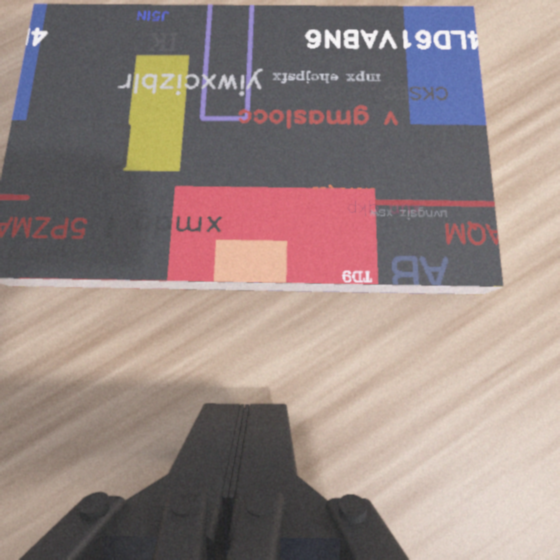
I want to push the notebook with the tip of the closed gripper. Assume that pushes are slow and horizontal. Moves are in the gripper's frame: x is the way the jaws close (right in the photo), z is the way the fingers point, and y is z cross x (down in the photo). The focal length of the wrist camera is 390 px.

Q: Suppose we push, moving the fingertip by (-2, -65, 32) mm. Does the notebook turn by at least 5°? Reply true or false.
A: false

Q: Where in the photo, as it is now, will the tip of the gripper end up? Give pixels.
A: (245, 178)

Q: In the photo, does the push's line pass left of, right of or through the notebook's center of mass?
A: Through it
